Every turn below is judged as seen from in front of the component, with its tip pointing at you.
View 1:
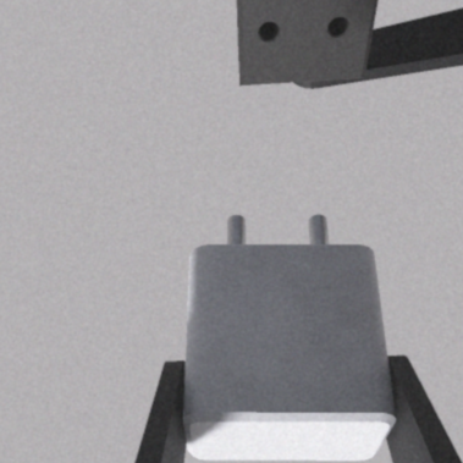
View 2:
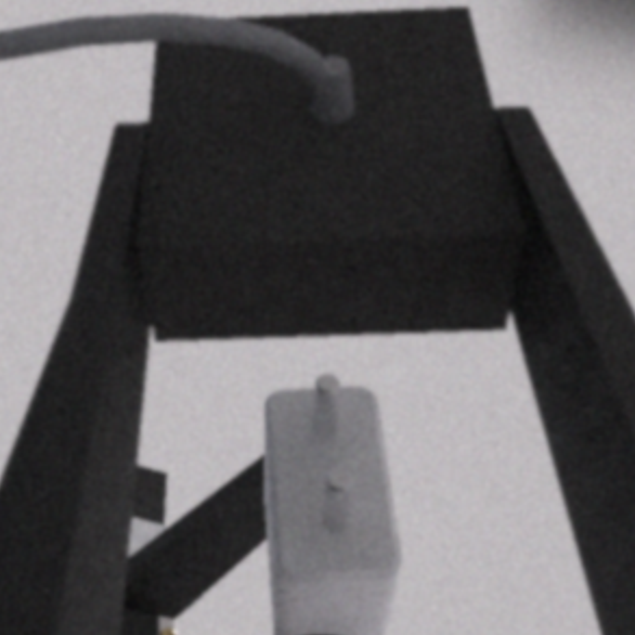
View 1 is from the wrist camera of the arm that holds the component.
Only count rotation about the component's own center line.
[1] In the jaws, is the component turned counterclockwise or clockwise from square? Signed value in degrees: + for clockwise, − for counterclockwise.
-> -3
